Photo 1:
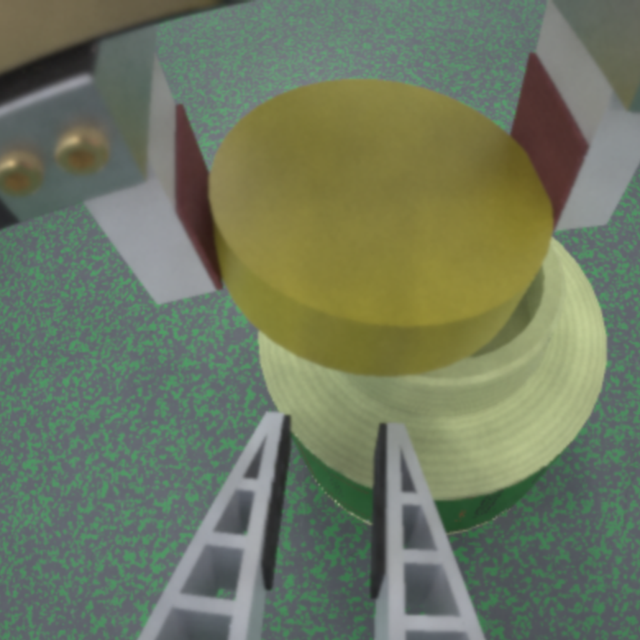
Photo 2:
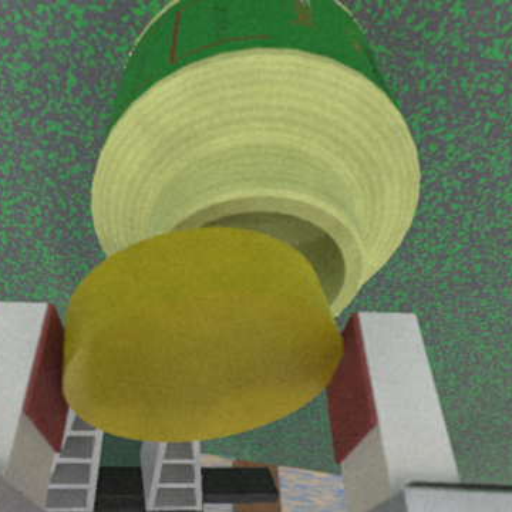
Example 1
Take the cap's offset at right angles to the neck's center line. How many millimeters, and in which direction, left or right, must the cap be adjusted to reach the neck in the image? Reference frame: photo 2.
13.4 mm, right

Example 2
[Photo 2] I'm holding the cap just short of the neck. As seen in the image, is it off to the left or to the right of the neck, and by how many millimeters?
To the left, 13.4 mm

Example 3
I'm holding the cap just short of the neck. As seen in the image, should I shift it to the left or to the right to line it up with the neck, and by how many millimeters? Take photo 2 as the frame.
To the right, 13.4 mm

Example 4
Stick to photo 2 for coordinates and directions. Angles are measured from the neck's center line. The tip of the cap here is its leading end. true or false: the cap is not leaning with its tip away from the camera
true

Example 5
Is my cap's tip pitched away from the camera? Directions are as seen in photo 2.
No.

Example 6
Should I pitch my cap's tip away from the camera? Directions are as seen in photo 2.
Yes.

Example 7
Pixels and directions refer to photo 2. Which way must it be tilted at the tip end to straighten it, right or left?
right

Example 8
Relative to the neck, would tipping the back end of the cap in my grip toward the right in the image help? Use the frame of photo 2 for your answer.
No

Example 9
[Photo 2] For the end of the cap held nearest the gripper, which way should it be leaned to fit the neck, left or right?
left
